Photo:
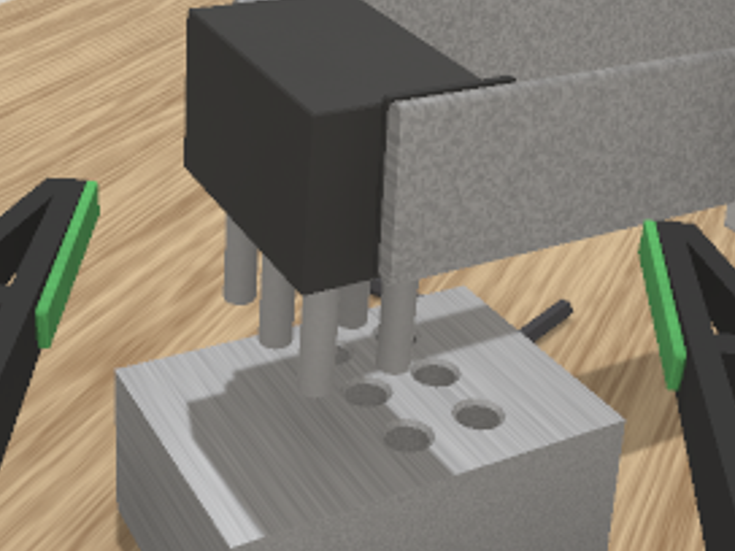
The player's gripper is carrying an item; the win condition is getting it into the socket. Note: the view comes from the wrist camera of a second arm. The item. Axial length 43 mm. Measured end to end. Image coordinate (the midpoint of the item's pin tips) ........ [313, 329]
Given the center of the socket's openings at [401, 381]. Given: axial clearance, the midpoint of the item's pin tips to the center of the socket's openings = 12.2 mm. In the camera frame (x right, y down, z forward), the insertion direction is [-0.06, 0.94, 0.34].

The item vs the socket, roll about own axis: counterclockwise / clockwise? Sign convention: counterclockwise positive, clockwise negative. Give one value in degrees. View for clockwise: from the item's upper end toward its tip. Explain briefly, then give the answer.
Across its tip, its midline runs from [264, 342] to [360, 317]
Matched to the socket, that would run from [264, 341] to [361, 318]
So it's rolled about 1° counterclockwise
So: 1
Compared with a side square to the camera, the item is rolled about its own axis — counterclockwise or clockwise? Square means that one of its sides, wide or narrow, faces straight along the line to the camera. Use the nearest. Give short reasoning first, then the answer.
Across its tip, its midline runs from [264, 342] to [360, 317]
Square to the camera, that would run from [259, 326] to [367, 332]
So it's rolled about 30° counterclockwise
So: Counterclockwise
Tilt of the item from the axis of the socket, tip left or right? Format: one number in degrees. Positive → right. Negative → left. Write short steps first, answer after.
Tip at [313, 329]
30 mm back along its center line: [326, 138]
If it were straight, that would be at [321, 134]
The difference has a component of 5.6 px right
At about 7.5 px/mm, that's 5.6 / 7.5 = 0.7 mm
Its upper end leans asin(0.7 / 30) = 1° that way, so its tip points left
So: -1
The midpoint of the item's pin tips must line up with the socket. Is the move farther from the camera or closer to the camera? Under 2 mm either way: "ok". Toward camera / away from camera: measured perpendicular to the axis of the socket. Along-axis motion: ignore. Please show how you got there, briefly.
Tip at [313, 329], socket at [401, 381]
Gap along the axis ≈ 12.2 mm
Pushed straight in, it lands at [310, 402]
Its miss has a component of 25.6 px closer to the camera
Scale that way ≈ 3.85 px/mm
Offset = 25.6 / 3.85 = 6.6 mm
So: Farther
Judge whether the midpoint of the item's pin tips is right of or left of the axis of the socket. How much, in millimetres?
Left, 13.2 mm
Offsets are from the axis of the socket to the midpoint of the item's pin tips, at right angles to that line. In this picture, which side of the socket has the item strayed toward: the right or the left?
It has strayed toward the left.
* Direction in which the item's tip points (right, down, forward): [-0.09, 0.92, 0.38]
